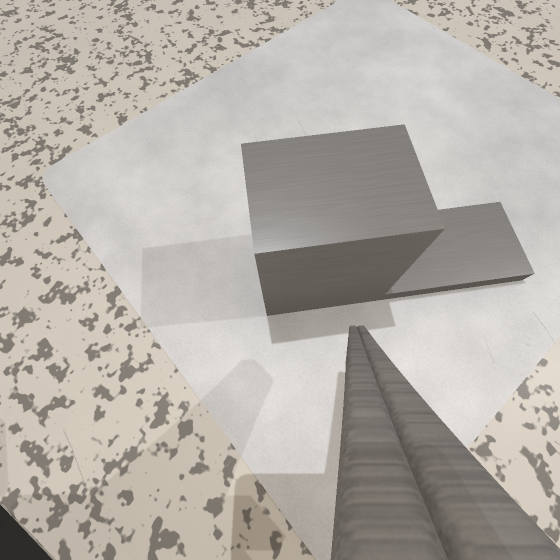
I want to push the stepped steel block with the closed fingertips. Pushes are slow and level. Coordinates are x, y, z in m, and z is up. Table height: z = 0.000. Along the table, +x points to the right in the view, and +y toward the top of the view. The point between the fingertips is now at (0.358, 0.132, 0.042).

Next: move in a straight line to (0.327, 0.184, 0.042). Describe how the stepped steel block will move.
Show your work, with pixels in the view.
The push goes from (354, 343) to (268, 215).
In the view, it goes mostly up.
The center of mass is at (344, 239). Projected to the push's height, it's at (349, 224).
The push's line passes left of the center of mass.
Pushing up, left of the center of mass, turns it clockwise.
Answer: It slides, and turns clockwise by about 30° (seen from above).

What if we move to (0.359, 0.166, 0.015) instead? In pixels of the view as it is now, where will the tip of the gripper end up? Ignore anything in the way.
(338, 280)

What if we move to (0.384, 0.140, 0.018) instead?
(401, 333)

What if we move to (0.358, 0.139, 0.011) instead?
(338, 339)
